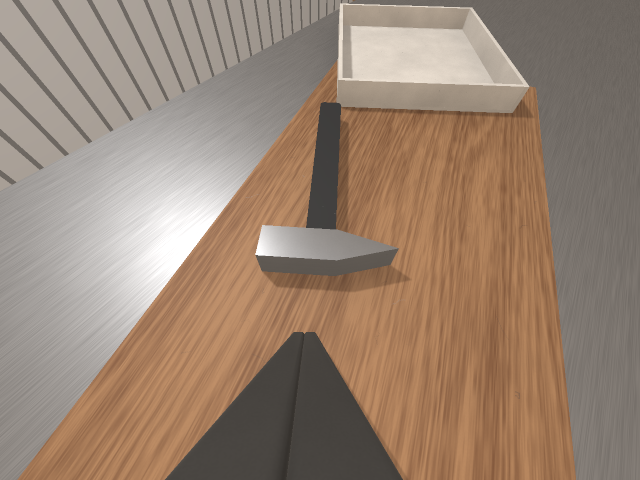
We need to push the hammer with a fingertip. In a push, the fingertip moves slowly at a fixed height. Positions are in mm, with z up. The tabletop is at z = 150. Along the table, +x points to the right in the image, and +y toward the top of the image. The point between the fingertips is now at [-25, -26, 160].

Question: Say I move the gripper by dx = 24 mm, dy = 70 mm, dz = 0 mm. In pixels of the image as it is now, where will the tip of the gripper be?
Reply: [344, 228]

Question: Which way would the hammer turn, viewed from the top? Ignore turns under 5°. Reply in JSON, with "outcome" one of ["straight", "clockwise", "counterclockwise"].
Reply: {"outcome": "counterclockwise"}

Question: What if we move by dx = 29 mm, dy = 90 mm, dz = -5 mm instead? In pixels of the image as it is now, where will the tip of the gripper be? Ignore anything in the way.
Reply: [350, 209]

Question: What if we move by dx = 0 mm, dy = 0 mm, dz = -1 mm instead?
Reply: [304, 340]

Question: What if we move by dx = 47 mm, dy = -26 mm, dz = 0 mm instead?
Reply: [405, 400]

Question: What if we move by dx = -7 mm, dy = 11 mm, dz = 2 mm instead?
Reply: [292, 316]
